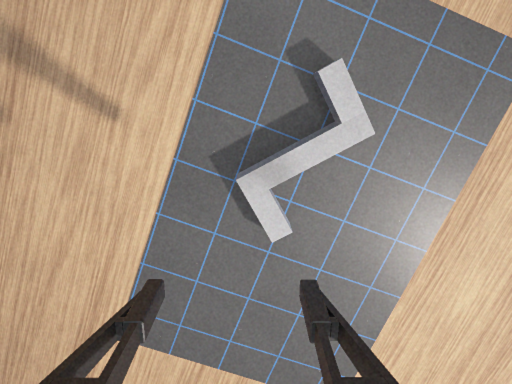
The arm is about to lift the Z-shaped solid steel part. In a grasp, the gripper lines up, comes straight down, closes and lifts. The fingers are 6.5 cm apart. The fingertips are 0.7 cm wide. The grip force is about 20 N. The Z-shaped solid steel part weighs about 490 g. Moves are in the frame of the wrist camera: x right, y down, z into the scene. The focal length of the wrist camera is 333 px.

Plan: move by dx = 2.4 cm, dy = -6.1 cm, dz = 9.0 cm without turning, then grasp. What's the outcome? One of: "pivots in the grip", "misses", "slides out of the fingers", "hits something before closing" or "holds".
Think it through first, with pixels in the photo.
Open fingertips: (230, 172) and (316, 172)
Their height above the table: 0.6 cm
Way in: clear.
The fingers overlap it by 1.4 cm from their tips.
Width at the pads: 4.7 cm
Once gripped, the pads press on it about 20° from head-on.
Weight: about 490 g
Center of mass: (302, 154), 3.0 cm horizontally from the middle of where it's gripped
The pads can hold that.
Answer: holds

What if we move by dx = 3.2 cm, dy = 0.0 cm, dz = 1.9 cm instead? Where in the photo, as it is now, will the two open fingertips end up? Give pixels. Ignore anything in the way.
(234, 277) and (354, 278)

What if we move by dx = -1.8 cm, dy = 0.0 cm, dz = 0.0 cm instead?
(127, 288) and (262, 288)

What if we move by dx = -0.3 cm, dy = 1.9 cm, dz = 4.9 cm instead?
(181, 296) and (284, 296)

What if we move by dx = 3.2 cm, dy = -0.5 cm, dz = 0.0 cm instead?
(231, 276) and (365, 277)

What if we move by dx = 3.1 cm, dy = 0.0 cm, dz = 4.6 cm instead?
(235, 266) and (340, 267)
